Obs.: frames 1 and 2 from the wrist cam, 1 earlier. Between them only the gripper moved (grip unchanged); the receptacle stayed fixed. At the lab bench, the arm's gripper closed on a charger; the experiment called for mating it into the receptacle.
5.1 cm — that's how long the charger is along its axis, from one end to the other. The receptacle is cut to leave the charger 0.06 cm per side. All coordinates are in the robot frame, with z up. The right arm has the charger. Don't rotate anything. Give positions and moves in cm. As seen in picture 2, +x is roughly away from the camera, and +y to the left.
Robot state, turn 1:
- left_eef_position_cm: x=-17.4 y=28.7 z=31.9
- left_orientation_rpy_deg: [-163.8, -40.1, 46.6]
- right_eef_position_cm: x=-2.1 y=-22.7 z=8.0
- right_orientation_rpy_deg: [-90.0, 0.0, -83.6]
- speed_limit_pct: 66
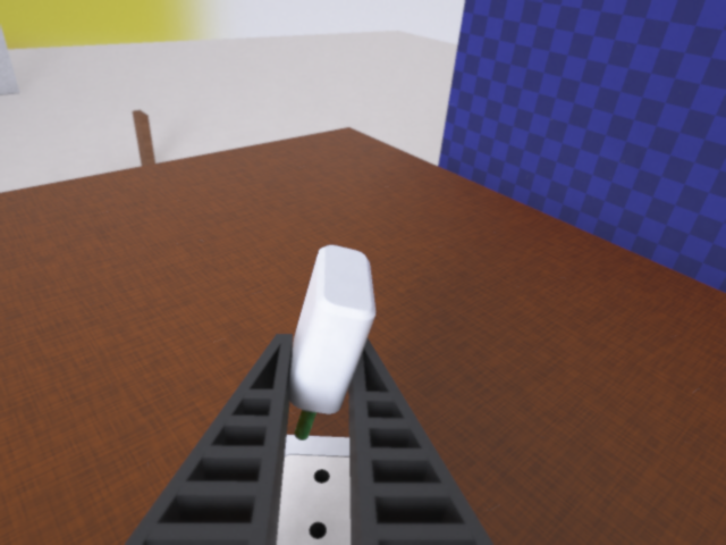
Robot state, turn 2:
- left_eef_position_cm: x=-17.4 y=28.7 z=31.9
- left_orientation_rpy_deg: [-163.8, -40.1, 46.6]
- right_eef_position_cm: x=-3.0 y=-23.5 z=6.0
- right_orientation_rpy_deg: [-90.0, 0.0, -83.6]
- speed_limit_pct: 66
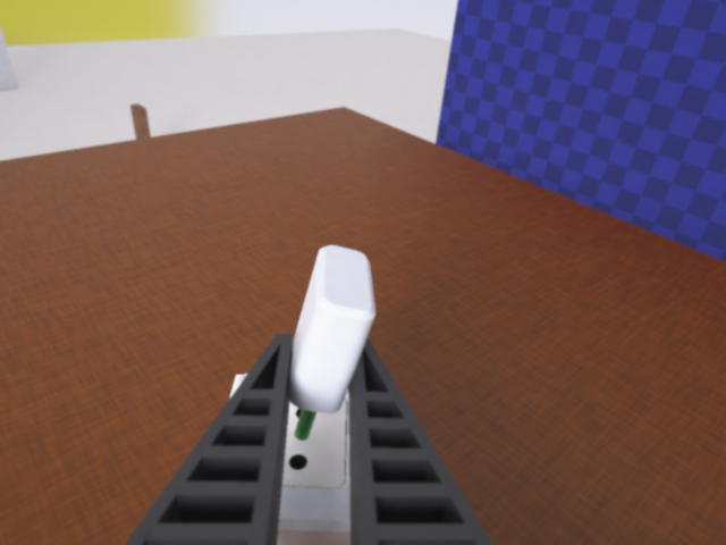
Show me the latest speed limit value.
66%

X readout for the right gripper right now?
-3.0
